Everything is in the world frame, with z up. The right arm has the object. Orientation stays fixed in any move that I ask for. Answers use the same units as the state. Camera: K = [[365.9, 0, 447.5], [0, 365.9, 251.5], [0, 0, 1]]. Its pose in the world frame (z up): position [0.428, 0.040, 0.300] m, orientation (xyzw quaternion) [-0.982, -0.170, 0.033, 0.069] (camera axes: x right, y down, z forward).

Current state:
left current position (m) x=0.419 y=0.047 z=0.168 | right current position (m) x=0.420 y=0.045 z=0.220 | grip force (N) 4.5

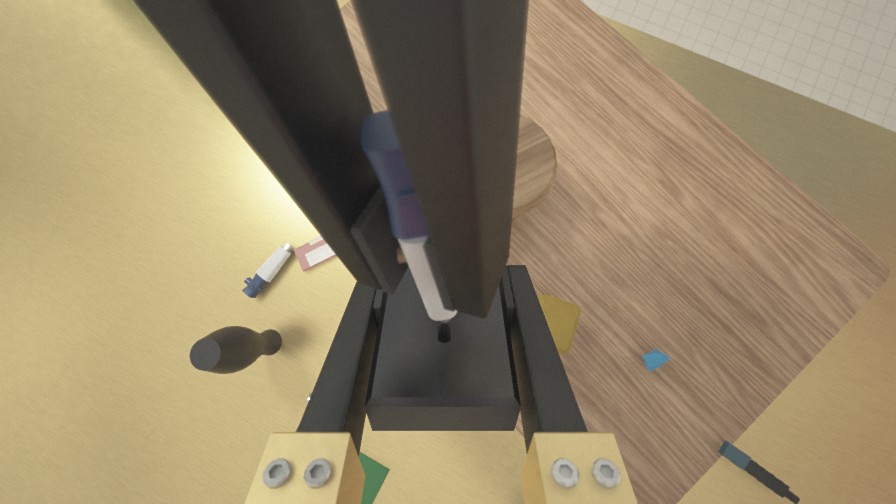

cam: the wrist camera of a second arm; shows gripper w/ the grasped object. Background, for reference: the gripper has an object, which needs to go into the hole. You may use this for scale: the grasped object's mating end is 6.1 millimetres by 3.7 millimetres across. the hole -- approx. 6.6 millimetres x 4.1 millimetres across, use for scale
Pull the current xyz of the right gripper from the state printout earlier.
x=0.420 y=0.045 z=0.220
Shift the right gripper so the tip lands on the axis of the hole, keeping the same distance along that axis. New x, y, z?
x=0.419 y=0.046 z=0.219
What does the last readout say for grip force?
4.5 N
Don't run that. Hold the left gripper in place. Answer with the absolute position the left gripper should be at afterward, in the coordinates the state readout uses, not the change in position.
x=0.419 y=0.047 z=0.168
